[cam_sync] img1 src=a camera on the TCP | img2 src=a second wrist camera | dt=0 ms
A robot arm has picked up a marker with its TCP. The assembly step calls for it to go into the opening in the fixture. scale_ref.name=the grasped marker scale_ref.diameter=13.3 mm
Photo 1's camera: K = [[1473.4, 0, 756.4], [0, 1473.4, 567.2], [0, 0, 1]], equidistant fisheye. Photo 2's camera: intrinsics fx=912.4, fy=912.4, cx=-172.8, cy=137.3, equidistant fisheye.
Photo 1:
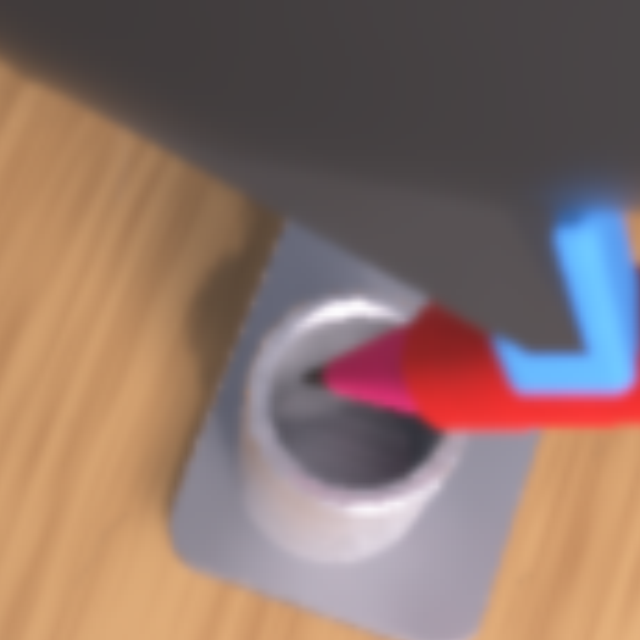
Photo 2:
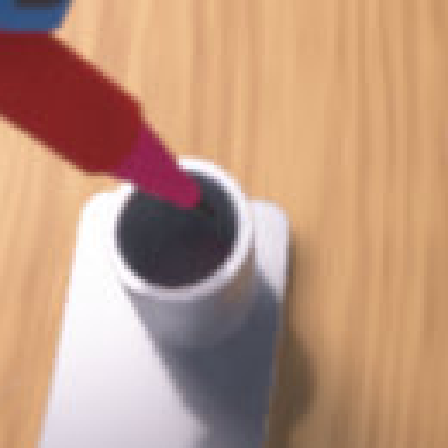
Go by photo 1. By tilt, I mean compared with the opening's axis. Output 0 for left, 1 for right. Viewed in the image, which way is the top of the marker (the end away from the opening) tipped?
1
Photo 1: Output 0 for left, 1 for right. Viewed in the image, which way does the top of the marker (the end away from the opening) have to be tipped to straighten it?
0
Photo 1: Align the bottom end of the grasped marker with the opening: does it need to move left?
No
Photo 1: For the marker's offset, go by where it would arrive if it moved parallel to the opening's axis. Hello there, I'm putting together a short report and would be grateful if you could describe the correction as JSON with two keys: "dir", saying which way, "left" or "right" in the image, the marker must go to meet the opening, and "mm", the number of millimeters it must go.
{"dir": "right", "mm": 6.5}
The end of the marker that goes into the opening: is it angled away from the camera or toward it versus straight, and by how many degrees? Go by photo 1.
Away from the camera, 4°
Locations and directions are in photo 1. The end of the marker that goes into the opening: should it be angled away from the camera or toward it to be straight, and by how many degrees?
Toward the camera, 4°
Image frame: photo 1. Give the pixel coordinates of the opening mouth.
[360, 397]
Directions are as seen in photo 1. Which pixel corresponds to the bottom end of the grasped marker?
[306, 378]
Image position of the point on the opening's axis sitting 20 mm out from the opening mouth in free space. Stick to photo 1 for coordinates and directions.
[385, 340]
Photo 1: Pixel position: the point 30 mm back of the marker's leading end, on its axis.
[467, 361]
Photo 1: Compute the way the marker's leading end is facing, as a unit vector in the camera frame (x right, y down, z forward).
[-0.74, -0.05, 0.67]
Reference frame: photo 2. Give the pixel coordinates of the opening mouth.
[177, 228]
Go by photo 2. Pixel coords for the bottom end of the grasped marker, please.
[214, 214]
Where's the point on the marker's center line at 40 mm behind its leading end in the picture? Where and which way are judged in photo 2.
[55, 96]
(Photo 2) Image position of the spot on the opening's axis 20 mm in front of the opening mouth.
[162, 179]
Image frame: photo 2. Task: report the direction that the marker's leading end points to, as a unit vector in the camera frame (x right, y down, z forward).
[0.79, 0.45, 0.42]
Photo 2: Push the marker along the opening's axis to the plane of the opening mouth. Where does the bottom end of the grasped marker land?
[215, 222]
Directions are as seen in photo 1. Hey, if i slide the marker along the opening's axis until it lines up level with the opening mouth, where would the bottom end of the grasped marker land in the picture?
[303, 388]
